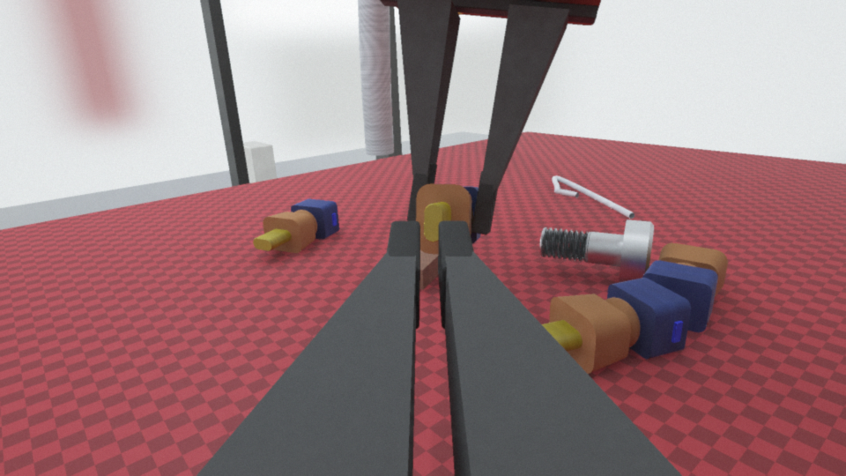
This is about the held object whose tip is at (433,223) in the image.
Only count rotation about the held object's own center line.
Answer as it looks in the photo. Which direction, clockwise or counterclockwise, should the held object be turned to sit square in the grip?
Clockwise

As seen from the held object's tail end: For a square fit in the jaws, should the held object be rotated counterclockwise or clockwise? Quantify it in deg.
Counterclockwise, 7.9°
